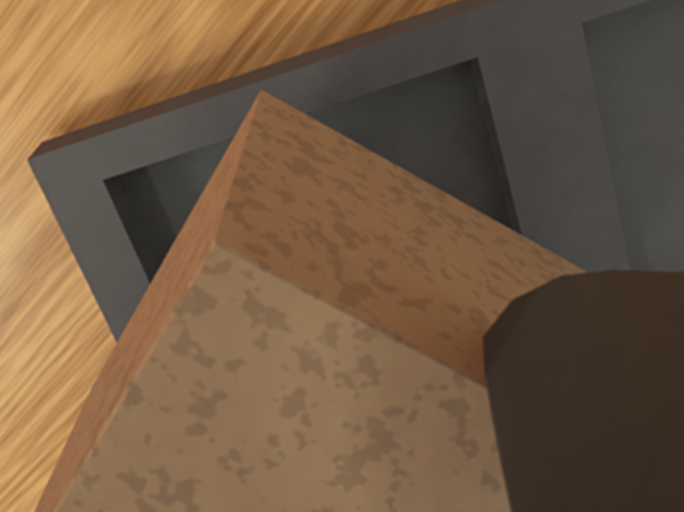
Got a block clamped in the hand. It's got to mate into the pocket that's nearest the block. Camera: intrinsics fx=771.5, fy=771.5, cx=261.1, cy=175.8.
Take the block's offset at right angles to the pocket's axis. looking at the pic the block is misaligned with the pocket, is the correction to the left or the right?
to the right
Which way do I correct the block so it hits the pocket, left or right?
right
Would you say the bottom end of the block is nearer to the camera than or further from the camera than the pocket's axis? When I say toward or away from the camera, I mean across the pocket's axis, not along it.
further
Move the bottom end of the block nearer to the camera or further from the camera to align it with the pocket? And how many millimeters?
nearer, 1.7 mm
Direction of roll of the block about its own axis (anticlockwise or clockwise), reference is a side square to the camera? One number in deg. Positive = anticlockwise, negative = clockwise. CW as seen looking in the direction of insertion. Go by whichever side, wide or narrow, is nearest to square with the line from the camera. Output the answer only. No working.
-31.9
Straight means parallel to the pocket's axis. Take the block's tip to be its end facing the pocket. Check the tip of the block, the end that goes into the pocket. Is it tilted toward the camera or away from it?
Away from it
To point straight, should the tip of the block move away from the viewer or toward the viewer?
toward
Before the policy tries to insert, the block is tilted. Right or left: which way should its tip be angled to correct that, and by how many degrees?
Left, 3.3 degrees
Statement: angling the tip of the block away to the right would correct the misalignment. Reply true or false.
false
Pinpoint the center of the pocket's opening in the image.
(341, 284)
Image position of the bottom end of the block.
(333, 334)
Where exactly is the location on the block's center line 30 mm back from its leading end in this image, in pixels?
(336, 465)
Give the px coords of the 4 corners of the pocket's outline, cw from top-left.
(102, 179), (477, 56), (557, 379), (233, 465)
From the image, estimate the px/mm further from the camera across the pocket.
5.0
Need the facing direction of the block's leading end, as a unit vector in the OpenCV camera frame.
[0.08, -0.35, 0.93]
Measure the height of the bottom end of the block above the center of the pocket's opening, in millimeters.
12.3 mm
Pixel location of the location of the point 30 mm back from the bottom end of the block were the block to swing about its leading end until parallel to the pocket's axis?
(350, 471)
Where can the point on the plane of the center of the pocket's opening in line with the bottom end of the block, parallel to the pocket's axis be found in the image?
(328, 295)
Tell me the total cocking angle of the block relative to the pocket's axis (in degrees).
3.9 deg
